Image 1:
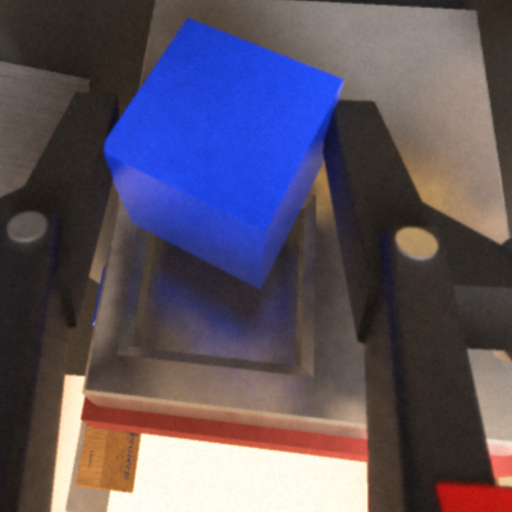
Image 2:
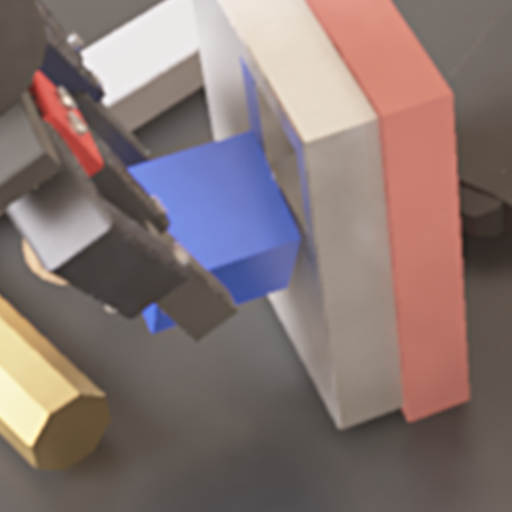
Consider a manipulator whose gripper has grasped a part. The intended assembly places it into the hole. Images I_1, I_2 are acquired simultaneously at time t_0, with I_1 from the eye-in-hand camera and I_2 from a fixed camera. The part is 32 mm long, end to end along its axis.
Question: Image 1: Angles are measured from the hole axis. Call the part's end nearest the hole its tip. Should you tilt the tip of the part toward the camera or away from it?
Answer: toward

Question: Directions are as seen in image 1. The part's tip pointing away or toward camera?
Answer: away

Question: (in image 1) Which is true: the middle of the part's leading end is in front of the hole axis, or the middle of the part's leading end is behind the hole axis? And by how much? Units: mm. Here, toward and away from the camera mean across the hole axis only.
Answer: 14.2 mm behind

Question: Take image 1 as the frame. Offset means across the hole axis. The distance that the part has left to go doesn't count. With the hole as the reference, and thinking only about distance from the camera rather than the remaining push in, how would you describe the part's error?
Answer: Further from the camera than the target

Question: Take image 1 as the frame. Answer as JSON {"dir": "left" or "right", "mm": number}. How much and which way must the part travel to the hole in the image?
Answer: {"dir": "left", "mm": 0.7}

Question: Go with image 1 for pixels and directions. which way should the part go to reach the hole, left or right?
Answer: left

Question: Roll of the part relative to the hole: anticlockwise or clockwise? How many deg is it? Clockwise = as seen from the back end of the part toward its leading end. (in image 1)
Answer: 22.6 deg clockwise

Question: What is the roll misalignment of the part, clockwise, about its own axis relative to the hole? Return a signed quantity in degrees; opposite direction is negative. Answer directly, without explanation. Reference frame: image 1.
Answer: 22.6

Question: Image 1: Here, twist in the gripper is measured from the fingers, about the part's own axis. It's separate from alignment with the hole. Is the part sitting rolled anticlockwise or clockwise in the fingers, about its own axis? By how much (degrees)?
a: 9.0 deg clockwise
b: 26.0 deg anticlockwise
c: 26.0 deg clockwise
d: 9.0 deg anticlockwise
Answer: c

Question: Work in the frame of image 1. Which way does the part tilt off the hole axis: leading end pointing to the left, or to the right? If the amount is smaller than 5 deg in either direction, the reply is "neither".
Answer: neither

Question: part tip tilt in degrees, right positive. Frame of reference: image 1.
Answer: 1.9
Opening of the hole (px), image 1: (222, 270)
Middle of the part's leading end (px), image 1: (227, 194)
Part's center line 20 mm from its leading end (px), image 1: (224, 149)
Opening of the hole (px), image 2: (275, 159)
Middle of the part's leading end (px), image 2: (270, 210)
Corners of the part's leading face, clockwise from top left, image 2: (253, 129), (300, 238), (287, 288), (242, 183)
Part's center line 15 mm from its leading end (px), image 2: (206, 231)
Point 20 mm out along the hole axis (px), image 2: (186, 188)
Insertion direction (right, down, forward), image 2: [0.90, -0.32, 0.28]
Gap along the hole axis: 2.7 mm
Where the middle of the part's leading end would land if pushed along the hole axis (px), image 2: (282, 206)
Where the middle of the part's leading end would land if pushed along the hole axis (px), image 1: (227, 200)

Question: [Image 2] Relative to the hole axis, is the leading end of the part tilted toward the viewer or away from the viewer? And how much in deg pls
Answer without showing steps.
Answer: 3.2 deg away

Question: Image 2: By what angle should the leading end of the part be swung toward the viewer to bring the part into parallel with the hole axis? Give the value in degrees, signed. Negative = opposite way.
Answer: 3.2
